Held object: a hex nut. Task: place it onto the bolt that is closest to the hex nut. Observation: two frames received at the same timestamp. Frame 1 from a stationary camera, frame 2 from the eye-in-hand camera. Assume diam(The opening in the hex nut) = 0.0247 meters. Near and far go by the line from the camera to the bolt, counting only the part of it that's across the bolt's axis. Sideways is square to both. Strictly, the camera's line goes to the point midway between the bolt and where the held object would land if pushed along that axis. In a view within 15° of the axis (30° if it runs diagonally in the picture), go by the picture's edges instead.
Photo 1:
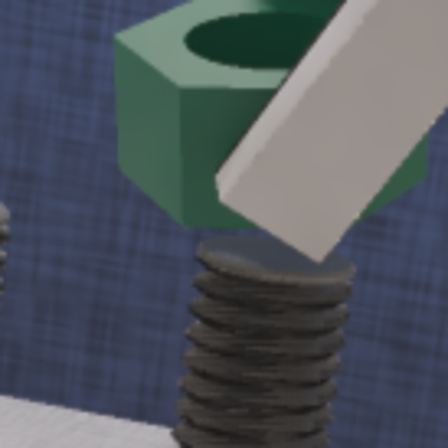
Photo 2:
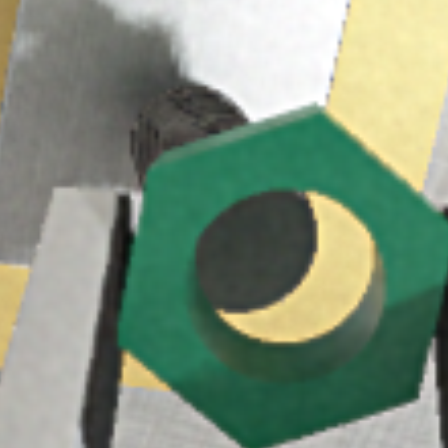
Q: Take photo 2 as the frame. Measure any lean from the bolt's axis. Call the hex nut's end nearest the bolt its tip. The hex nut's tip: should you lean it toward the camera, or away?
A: toward

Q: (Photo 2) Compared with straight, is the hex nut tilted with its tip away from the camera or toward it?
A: It's tilted with its tip away from the camera.

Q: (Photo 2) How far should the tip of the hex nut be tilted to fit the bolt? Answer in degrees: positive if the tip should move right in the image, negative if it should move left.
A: -6°

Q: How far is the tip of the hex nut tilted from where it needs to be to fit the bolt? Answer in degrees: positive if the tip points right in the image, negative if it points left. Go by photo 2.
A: +6°
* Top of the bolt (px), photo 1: [277, 253]
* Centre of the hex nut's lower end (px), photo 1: [272, 175]
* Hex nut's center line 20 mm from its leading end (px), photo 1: [272, 42]
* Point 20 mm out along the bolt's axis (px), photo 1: [297, 116]
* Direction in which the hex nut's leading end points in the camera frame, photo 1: [-0.03, 0.88, 0.48]
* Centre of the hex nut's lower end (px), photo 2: [284, 256]
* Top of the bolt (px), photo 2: [243, 243]
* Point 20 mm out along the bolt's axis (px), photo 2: [270, 295]
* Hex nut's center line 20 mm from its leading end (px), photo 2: [285, 287]
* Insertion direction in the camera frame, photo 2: [-0.20, -0.17, 0.97]
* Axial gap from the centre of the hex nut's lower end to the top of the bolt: 10.5 mm
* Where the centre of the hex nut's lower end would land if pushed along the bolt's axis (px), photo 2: [269, 231]
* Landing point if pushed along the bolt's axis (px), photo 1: [262, 246]
